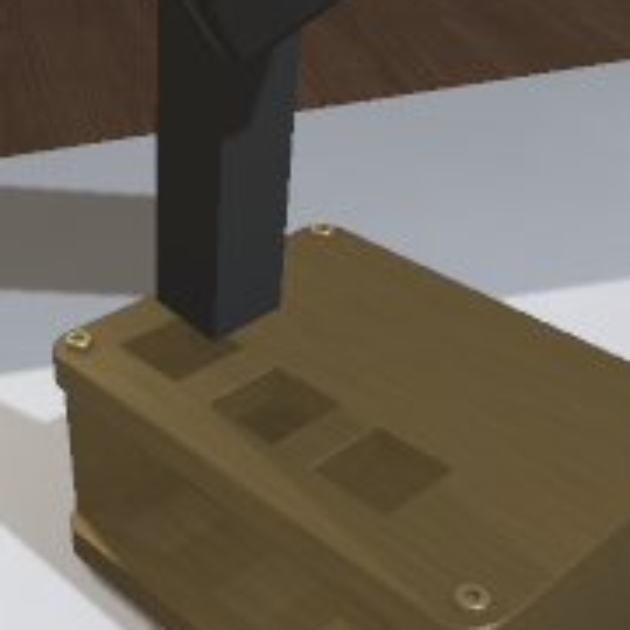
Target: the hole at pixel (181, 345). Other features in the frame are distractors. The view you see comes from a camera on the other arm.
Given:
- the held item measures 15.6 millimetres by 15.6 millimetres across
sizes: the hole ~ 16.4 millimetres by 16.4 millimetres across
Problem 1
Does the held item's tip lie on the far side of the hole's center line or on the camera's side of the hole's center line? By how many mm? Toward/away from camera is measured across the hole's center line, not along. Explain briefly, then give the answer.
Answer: Tip at (218, 303), hole at (181, 345)
Gap along the axis ≈ 12.5 mm
Pushed straight in, it lands at (220, 362)
Its miss has a component of 18.8 px towards the camera
Scale that way ≈ 2.96 px/mm
Offset = 18.8 / 2.96 = 6.4 mm
Final answer: 6.4 mm to the camera's side
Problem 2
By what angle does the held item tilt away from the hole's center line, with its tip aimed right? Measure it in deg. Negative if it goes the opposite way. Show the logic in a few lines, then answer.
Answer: Tip at (218, 303)
30 mm back along its center line: (223, 158)
If it were straight, that would be at (213, 148)
The difference has a component of 9.6 px right
At about 6.09 px/mm, that's 9.6 / 6.09 = 1.6 mm
Its rear end leans asin(1.6 / 30) = 3° that way, so its tip points left
Final answer: -3
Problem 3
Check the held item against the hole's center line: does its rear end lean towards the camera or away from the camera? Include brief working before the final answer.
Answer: Tip at (218, 303)
30 mm back along its center line: (223, 158)
If it were straight, that would be at (213, 148)
The difference has a component of 8.5 px towards the camera
At about 2.47 px/mm, that's 8.5 / 2.47 = 3.4 mm
Its rear end leans asin(3.4 / 30) = 7° that way, so its tip points away from the camera
Final answer: Towards
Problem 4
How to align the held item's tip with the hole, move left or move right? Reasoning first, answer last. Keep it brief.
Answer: Tip at (218, 303), hole at (181, 345)
Gap along the axis ≈ 12.5 mm
Pushed straight in, it lands at (220, 362)
Its miss has a component of 37.6 px right
Scale that way ≈ 5.46 px/mm
Offset = 37.6 / 5.46 = 6.9 mm
Final answer: Left
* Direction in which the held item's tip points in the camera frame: [-0.08, 0.82, 0.57]
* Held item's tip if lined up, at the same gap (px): (179, 287)
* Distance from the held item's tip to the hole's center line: 9.4 mm
